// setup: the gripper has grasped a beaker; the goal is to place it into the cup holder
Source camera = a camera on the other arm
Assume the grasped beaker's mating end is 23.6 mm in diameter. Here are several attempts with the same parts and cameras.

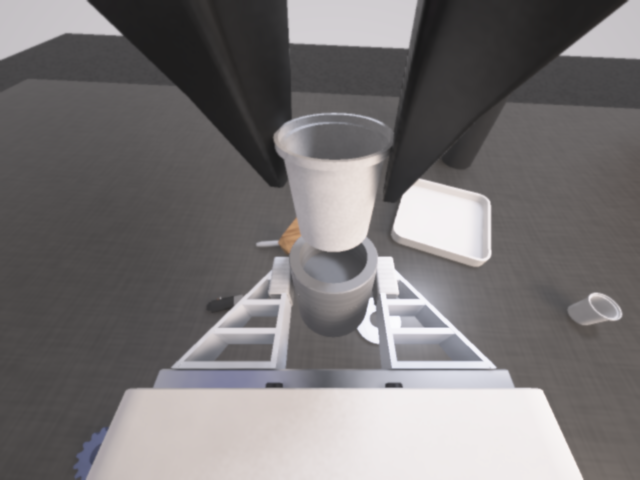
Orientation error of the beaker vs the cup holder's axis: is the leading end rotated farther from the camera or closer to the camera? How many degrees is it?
0 deg
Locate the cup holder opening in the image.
[333, 254]
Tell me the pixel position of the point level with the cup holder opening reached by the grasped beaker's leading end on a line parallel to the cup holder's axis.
[333, 254]
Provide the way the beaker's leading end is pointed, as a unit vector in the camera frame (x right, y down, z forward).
[0.00, 0.69, 0.73]

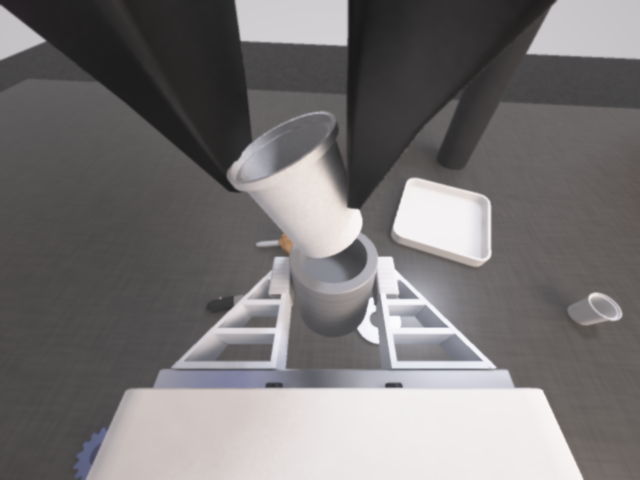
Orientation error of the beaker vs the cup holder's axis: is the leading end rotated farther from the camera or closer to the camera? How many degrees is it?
farther, 1 deg
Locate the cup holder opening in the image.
[333, 254]
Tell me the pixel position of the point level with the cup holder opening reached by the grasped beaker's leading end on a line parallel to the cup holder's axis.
[328, 259]
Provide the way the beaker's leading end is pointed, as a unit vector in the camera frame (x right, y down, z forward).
[0.37, 0.62, 0.69]

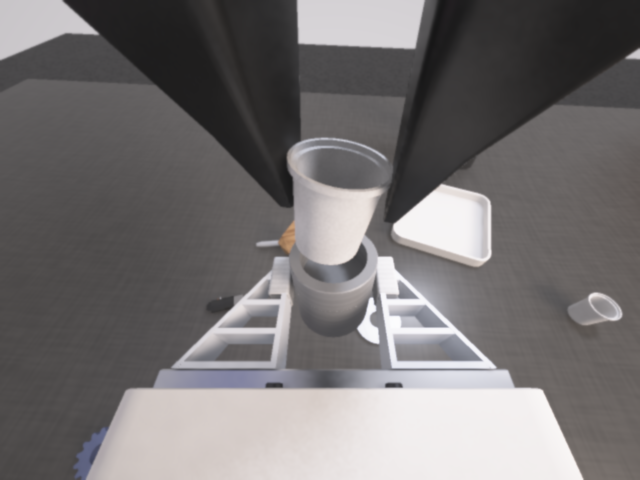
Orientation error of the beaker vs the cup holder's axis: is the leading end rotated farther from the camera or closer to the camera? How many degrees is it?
closer, 1 deg
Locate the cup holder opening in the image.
[333, 254]
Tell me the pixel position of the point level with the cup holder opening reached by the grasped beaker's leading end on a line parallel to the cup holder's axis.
[327, 253]
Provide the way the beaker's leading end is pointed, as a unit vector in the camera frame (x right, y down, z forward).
[-0.15, 0.69, 0.71]

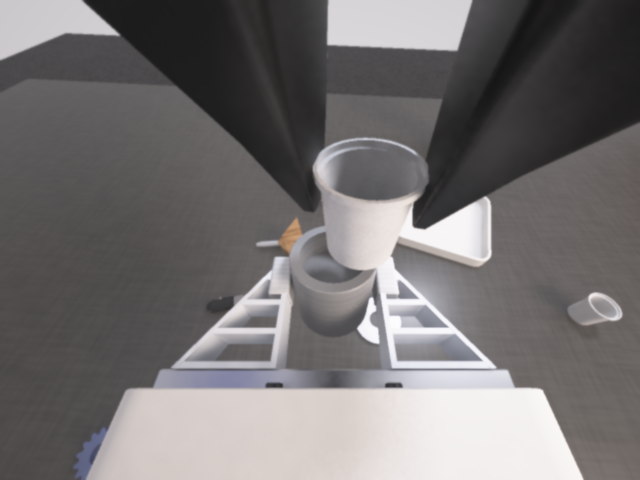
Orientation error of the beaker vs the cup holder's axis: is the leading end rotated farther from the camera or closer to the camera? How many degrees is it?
farther, 4 deg
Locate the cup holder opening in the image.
[333, 254]
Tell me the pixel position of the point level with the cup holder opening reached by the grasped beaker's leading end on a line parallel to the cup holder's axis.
[357, 257]
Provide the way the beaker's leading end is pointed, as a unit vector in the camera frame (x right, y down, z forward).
[0.00, 0.64, 0.77]

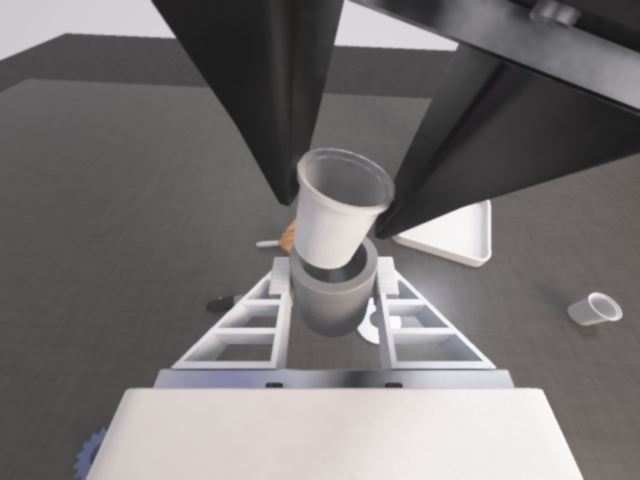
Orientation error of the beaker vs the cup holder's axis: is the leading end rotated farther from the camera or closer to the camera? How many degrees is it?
farther, 2 deg
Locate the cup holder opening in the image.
[333, 254]
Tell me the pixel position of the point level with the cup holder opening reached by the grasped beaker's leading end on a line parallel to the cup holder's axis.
[324, 249]
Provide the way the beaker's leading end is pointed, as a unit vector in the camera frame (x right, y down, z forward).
[-0.25, 0.64, 0.72]

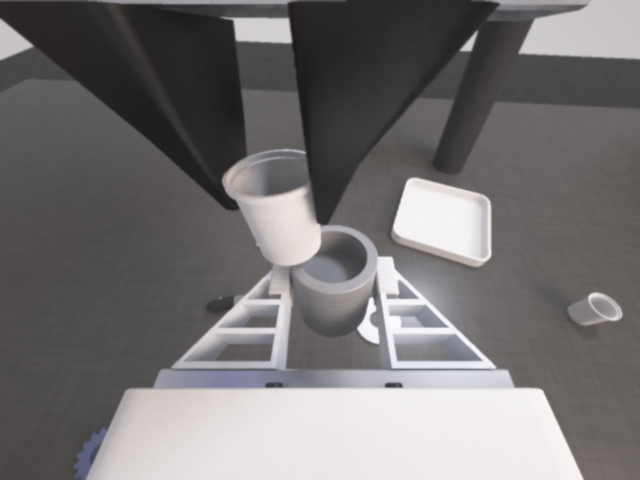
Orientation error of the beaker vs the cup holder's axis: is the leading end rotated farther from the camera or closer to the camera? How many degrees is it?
closer, 2 deg
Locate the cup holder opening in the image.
[333, 254]
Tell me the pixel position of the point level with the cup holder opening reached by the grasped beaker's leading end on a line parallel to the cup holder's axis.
[292, 246]
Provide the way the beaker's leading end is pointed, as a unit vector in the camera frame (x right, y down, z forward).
[0.05, 0.70, 0.71]

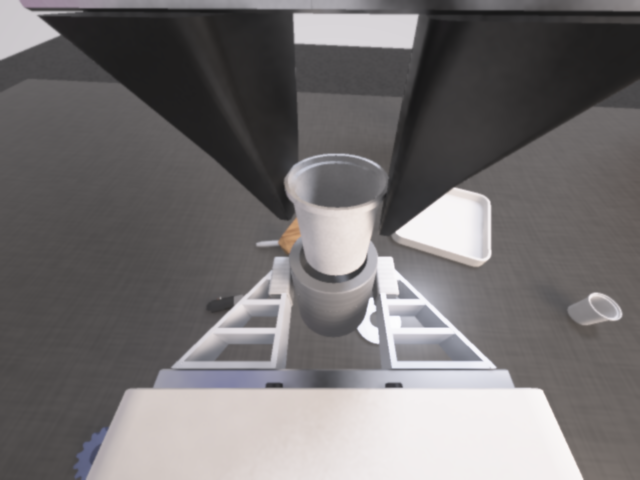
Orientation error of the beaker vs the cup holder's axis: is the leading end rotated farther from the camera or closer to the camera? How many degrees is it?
0 deg
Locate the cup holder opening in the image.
[333, 254]
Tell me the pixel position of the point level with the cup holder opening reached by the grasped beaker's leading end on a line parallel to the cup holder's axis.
[335, 255]
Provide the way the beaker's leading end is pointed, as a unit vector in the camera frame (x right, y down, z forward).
[0.00, 0.69, 0.73]

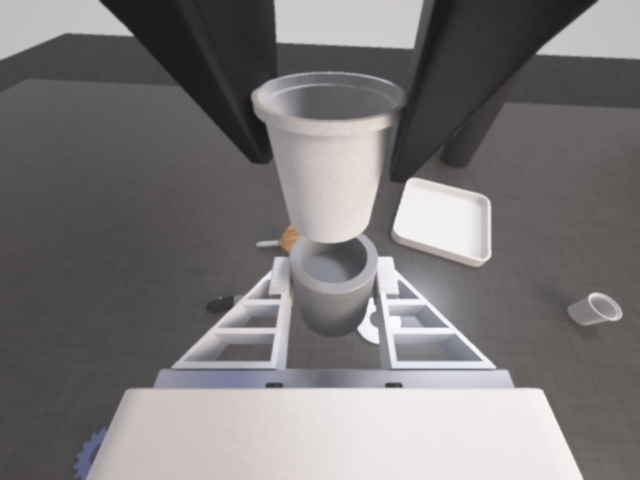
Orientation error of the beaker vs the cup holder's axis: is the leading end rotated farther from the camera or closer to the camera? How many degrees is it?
farther, 2 deg
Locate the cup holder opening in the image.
[333, 254]
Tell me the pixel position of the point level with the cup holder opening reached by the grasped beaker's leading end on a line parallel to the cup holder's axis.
[330, 266]
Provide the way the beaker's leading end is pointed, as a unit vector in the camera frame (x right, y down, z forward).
[-0.01, 0.66, 0.75]
